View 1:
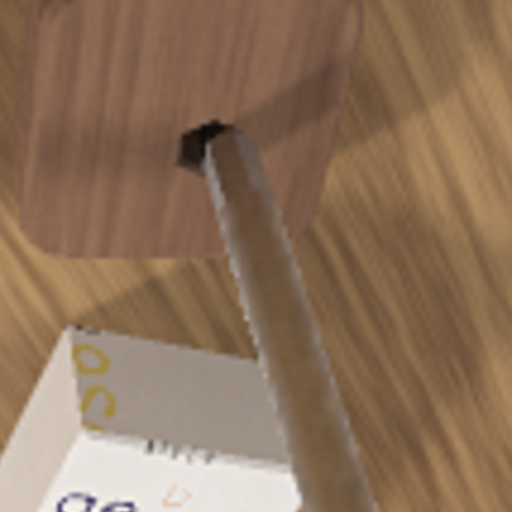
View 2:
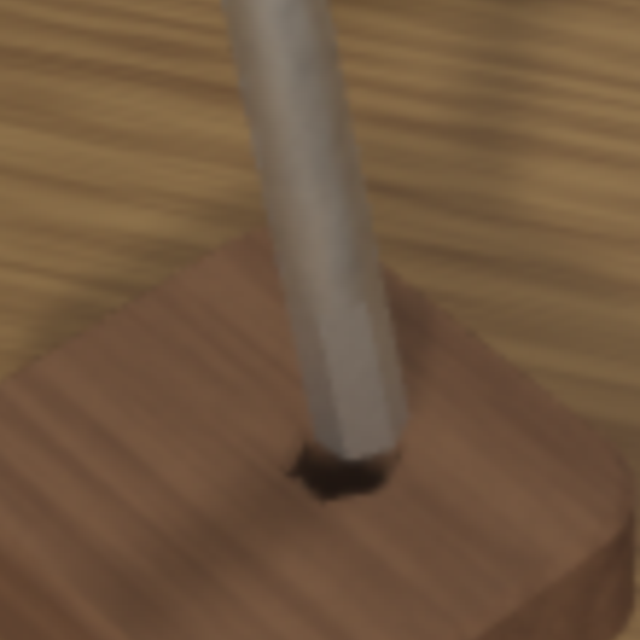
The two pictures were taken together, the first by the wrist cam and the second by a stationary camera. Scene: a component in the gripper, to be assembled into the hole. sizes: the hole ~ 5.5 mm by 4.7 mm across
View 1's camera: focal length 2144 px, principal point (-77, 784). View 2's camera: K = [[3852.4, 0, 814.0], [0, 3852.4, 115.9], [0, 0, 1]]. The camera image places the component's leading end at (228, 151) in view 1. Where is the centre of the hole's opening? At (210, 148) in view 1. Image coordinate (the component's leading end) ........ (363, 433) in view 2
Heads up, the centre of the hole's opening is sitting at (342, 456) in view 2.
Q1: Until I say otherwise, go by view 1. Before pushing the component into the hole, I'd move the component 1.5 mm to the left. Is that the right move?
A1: Not yet. Tilt the component's back end 3° to the left and 9° away from the viewer, pivoting on its tip. Then make that move, and push it straight in.
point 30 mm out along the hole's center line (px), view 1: (261, 398)
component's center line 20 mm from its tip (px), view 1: (268, 281)
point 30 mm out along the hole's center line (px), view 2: (310, 19)
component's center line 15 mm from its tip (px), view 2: (316, 203)
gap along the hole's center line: 0.5 mm
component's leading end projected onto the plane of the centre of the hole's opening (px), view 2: (364, 440)
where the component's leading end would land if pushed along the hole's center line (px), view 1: (228, 148)
